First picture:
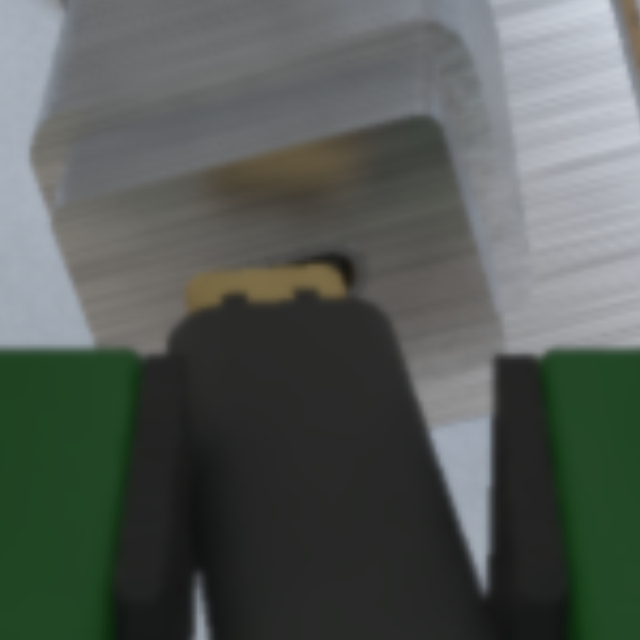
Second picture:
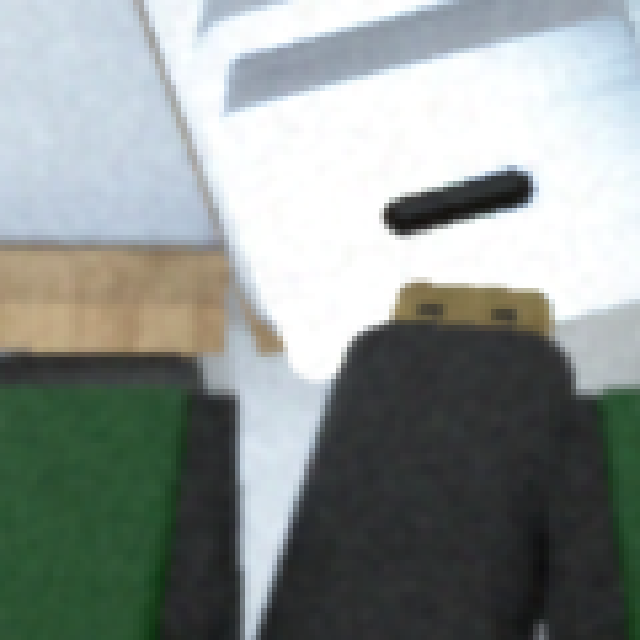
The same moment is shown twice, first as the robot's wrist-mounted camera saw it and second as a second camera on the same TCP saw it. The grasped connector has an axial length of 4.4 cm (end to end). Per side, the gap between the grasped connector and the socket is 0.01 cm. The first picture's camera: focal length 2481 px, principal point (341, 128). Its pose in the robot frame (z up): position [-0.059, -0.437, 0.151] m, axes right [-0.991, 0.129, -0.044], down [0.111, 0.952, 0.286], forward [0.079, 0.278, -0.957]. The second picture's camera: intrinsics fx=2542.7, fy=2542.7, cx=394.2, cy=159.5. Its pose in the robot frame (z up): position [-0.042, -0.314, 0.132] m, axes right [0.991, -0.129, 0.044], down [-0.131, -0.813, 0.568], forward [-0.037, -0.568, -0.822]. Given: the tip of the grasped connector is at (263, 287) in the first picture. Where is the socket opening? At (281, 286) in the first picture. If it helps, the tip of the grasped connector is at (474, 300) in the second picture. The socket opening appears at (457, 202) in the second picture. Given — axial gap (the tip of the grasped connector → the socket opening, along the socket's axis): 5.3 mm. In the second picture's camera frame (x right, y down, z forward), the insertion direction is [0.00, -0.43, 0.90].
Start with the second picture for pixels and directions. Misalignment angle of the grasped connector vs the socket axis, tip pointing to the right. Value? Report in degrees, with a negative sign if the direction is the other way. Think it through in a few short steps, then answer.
Tip at (474, 300)
20 mm back along its center line: (422, 533)
If it were straight, that would be at (488, 521)
The difference has a component of 65.9 px to the left
At about 22.92 px/mm, that's 65.9 / 22.92 = 2.9 mm
Its back end leans asin(2.9 / 20) = 8° that way, so its tip points to the right
So: 8

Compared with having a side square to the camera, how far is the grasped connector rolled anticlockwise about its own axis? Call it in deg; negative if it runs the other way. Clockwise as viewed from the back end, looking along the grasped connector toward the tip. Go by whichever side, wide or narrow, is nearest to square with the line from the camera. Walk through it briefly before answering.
Across its tip, its midline runs from (394, 294) to (555, 306)
Square to the camera, that would run from (396, 282) to (554, 318)
So it's rolled about 10° anticlockwise
So: 10

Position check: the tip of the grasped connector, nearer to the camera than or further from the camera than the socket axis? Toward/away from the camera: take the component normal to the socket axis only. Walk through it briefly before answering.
The second picture: tip at (474, 300), socket at (457, 202)
The first picture: tip at (263, 287), socket at (281, 286)
Let g be the gap along the axis, d the offset away from the second picture's camera, and s the offset to the right in the second picture
s ≈ 0.6 mm
In the second picture it looks 5.0 mm out along the axis: 0.45 g + 0.89 d = 5.0
In the first picture it looks 0.1 mm out along the axis: 0.49 g - 0.87 d + 0.1 s = 0.1
Solving: g = 5.3 mm, d = 2.9 mm
So: further

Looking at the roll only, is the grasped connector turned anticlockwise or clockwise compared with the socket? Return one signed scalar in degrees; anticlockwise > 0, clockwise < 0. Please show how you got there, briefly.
Across its tip, its midline runs from (394, 294) to (555, 306)
Matched to the socket, that would run from (397, 313) to (553, 286)
So it's rolled about 16° clockwise
So: -16

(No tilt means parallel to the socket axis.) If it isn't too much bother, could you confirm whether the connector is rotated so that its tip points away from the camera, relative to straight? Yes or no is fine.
No

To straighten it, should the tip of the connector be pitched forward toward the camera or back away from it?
The tip should be pitched back away from the camera.

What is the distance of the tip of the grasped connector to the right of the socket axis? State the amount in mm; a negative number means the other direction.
0.6

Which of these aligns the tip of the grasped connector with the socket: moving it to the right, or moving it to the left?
left
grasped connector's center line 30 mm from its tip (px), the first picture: (345, 618)
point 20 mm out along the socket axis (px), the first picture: (271, 494)
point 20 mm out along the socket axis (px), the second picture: (467, 402)
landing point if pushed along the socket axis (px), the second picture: (472, 252)
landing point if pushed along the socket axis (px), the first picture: (266, 240)
